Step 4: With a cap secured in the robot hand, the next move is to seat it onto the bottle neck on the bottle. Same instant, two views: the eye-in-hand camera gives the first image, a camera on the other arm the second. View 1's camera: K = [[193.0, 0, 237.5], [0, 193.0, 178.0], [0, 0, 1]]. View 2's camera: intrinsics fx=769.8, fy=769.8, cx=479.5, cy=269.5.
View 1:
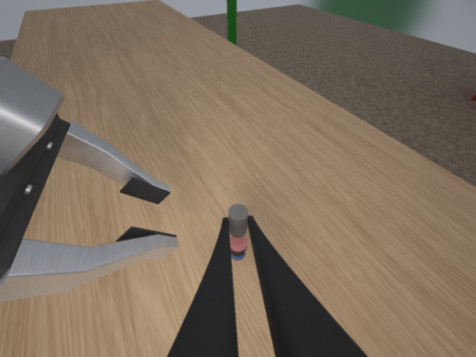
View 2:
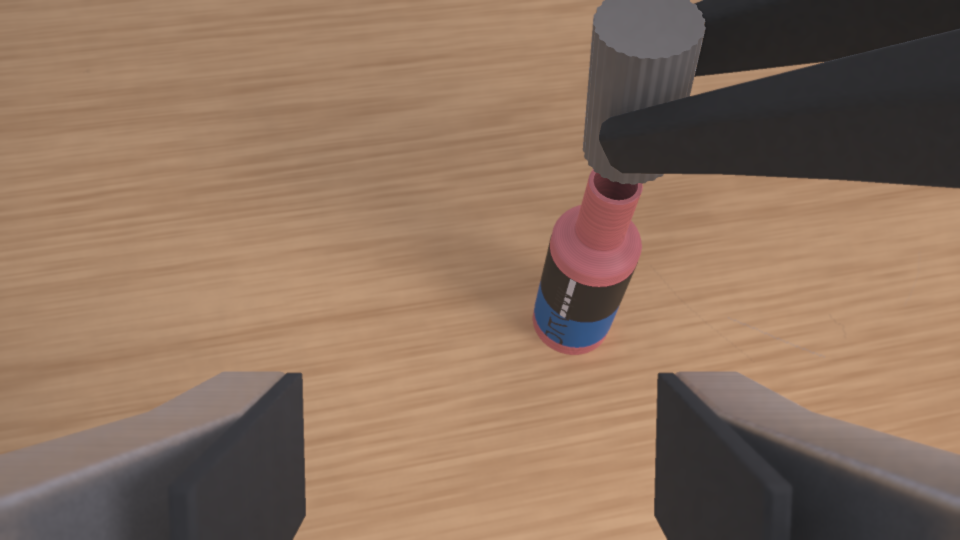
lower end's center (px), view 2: [629, 149]
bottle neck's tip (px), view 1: [238, 233]
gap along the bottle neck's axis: 10.0 mm
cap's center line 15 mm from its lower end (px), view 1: [238, 220]
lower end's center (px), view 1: [237, 229]

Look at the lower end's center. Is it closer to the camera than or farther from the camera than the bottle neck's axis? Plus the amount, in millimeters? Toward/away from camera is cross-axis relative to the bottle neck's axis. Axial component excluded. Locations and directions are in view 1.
0.4 mm closer
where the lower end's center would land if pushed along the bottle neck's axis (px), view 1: [237, 234]
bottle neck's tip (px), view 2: [615, 182]
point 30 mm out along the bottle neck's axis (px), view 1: [239, 218]
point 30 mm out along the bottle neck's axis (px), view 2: [656, 57]
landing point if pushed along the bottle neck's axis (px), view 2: [617, 185]

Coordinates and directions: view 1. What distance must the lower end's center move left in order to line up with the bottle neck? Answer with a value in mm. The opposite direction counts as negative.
-0.6

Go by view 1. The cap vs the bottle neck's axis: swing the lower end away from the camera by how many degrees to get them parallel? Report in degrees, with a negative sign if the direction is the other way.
7

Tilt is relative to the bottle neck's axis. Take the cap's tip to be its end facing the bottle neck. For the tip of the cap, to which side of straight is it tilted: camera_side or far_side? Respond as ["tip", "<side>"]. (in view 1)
["tip", "camera_side"]

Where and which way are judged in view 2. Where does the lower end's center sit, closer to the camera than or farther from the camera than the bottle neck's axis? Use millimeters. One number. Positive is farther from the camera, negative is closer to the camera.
-0.6
